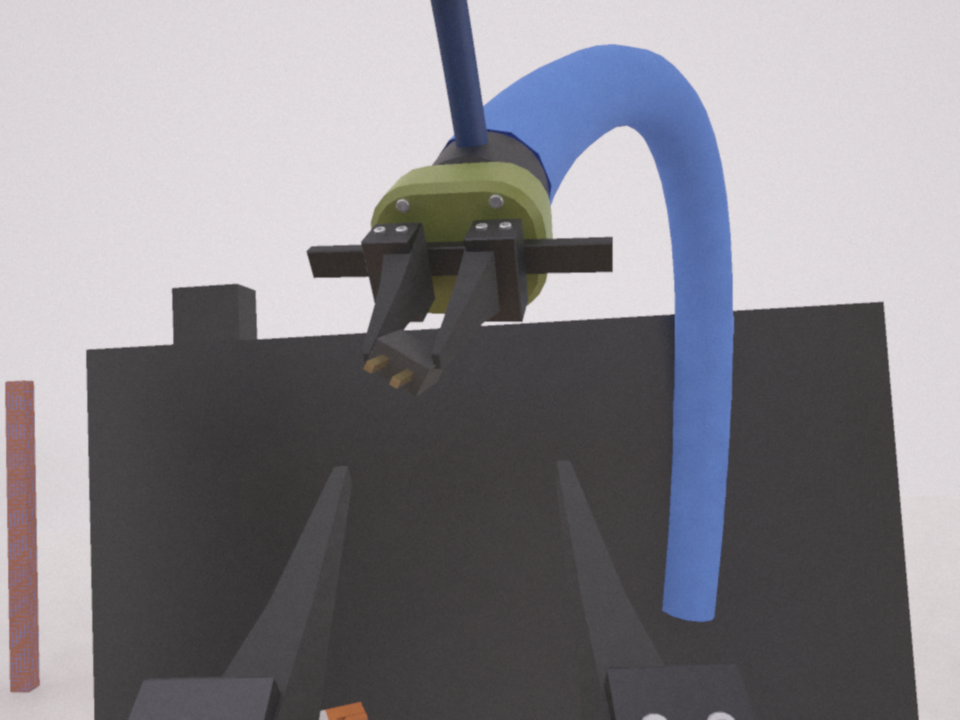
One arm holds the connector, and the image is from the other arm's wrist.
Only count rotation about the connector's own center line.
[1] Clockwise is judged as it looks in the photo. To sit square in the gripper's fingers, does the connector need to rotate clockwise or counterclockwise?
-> counterclockwise

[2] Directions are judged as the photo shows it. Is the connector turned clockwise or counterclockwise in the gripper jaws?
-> clockwise

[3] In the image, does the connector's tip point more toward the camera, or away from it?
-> toward
